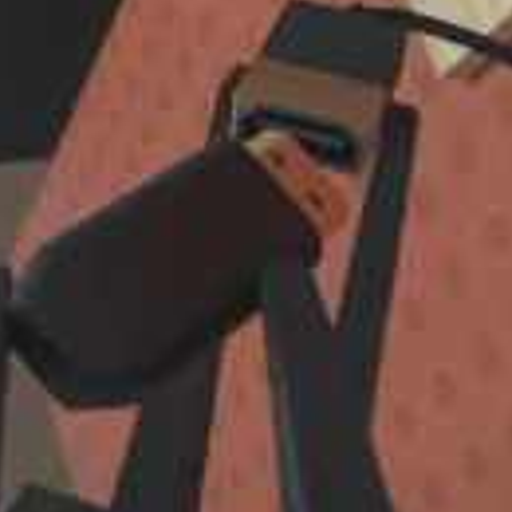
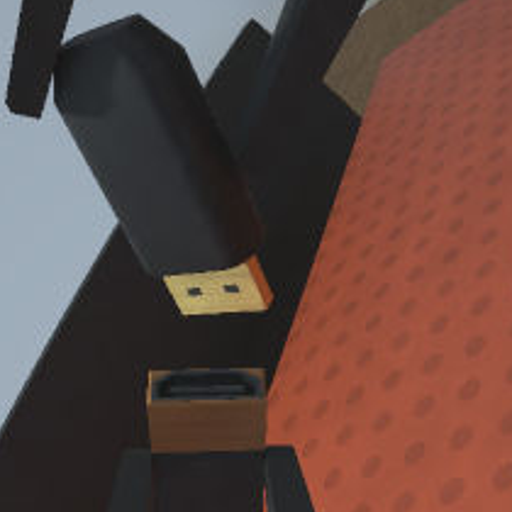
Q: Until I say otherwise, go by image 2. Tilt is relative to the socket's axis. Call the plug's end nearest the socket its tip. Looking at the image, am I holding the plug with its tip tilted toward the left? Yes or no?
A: No
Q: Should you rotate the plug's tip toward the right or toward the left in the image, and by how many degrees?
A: Toward the left, 21.7°
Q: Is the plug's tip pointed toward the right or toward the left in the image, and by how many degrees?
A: Toward the right, 21.7°
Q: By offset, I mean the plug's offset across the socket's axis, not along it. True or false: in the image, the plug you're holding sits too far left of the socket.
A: False
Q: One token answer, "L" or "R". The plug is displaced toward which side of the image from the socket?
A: R
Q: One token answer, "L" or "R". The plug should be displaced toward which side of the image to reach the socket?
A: L
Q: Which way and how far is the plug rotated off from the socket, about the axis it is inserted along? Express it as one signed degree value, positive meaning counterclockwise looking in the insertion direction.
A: -25.9°
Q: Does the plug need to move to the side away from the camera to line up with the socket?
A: No
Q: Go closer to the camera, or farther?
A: Closer.
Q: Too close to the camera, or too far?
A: Too far.
